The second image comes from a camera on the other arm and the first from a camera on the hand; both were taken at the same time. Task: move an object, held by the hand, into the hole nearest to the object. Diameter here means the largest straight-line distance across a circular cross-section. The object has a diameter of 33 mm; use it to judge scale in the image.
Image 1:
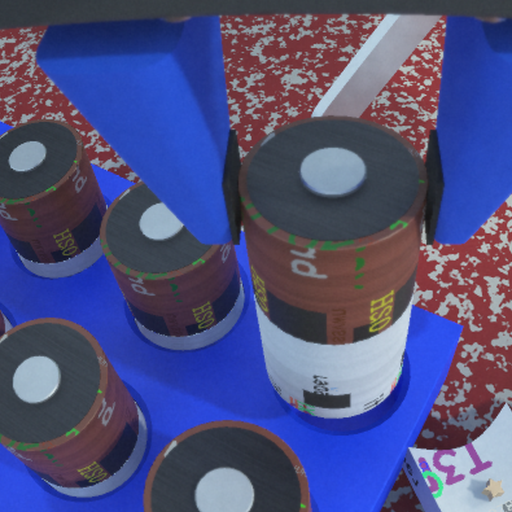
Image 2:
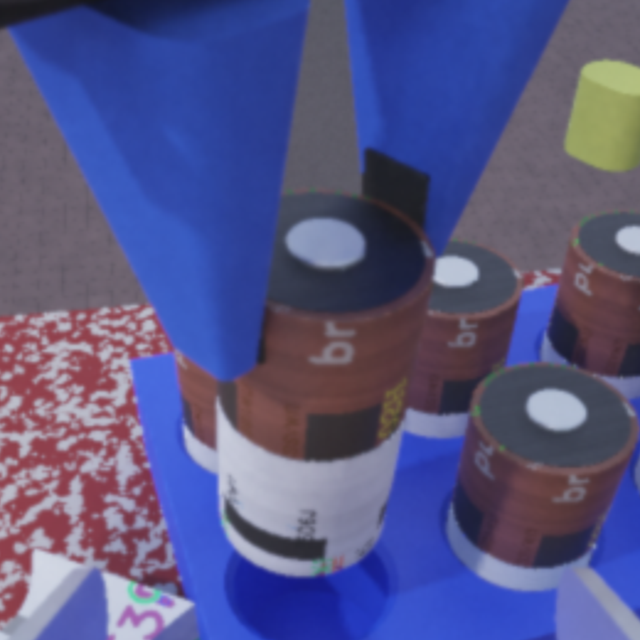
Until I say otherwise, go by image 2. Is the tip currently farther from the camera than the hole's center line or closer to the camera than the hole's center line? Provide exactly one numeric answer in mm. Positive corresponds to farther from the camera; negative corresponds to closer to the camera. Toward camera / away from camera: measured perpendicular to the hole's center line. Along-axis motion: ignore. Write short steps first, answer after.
Image 2: tip at (302, 510), hole at (311, 578)
Image 1: tip at (334, 357), hole at (340, 370)
Let g be the gap along the axis, d the offset away from image 2's camera, and s the offset to the right in image 2
s ≈ -2.1 mm
In image 2 it looks 13.7 mm out along the axis: 0.61 g + 0.79 d + 0.01 s = 13.7
In image 1 it looks 3.0 mm out along the axis: 0.43 g - 0.65 d + 0.63 s = 3.0
Solving: g = 16.8 mm, d = 4.4 mm
So: 4.4
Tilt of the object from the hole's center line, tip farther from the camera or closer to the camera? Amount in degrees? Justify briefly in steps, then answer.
If it were straight, the object would be seen about 42° from end-on
It's seen about 39° from end-on
Its rear end leans 42 - 39 = 3° closer to the camera, so its tip points farther from the camera
So: Farther, 3°
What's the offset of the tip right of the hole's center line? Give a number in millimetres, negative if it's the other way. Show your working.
Tip at (302, 510), hole at (311, 578)
Gap along the axis ≈ 16.7 mm
Pushed straight in, it lands at (302, 561)
Its miss has a component of 9.6 px left
Scale that way ≈ 4.66 px/mm
Offset = 9.6 / 4.66 = 2.1 mm
So: -2.1
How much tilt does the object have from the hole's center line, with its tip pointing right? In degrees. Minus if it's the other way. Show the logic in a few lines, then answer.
Tip at (302, 510)
50 mm back along its center line: (320, 308)
If it were straight, that would be at (303, 299)
The difference has a component of 17.2 px right
At about 6.35 px/mm, that's 17.2 / 6.35 = 2.7 mm
Its rear end leans asin(2.7 / 50) = 3° that way, so its tip points left
So: -3
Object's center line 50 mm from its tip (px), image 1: (333, 217)
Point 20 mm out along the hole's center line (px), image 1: (341, 334)
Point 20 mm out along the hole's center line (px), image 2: (312, 515)
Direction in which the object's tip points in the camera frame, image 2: [-0.08, 0.62, 0.78]
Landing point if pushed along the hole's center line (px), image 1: (334, 385)
